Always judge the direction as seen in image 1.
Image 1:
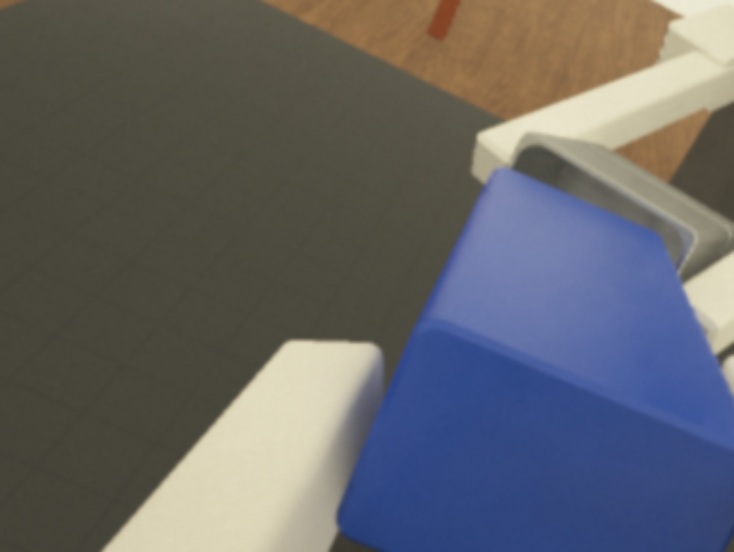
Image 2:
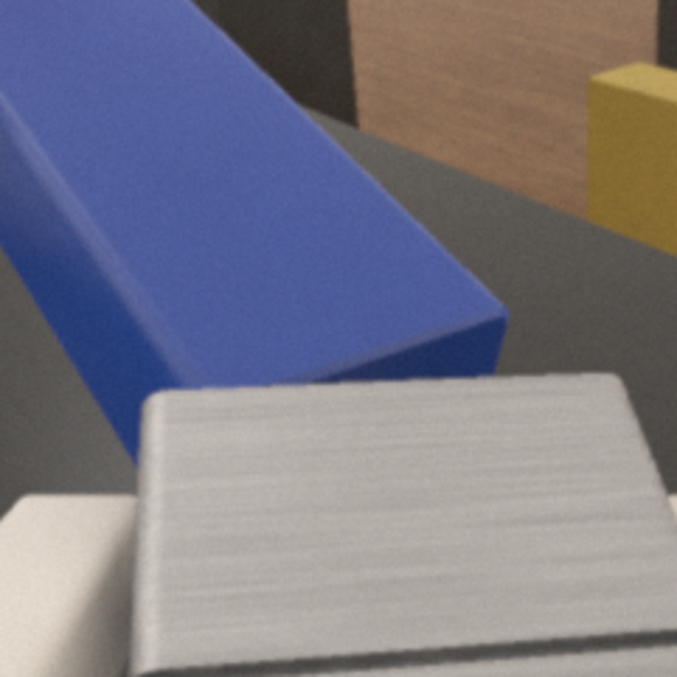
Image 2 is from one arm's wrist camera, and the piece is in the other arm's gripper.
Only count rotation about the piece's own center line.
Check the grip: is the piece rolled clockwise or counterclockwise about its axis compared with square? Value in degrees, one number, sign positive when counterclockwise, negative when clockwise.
-22

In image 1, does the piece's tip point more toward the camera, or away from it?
Away
